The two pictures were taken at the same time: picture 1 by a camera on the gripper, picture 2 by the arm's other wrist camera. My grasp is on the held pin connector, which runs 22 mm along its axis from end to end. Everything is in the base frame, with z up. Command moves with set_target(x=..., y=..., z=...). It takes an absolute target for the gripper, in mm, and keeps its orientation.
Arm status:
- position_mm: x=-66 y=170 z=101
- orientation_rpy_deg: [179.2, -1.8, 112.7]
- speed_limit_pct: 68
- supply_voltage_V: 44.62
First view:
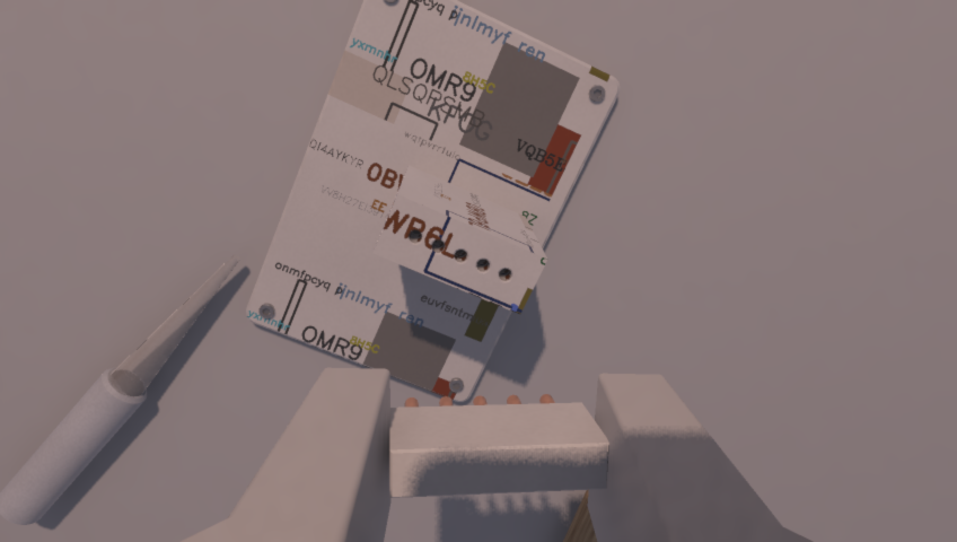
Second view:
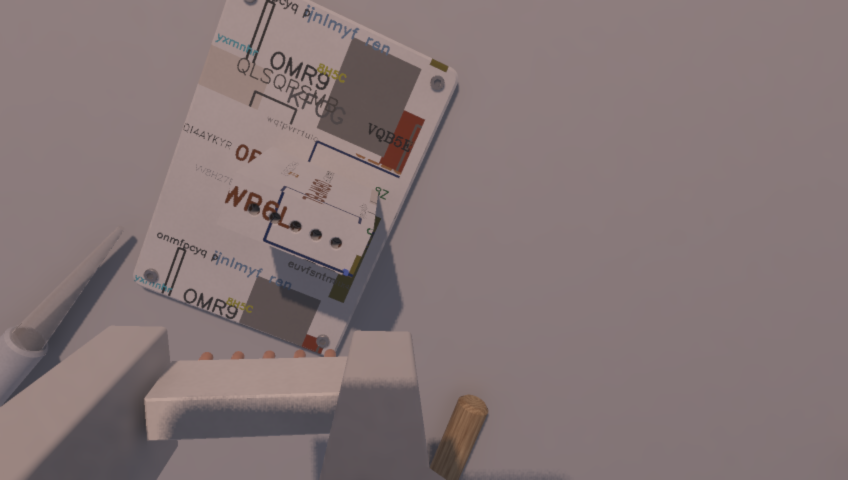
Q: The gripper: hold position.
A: set_target(x=-66, y=170, z=101)
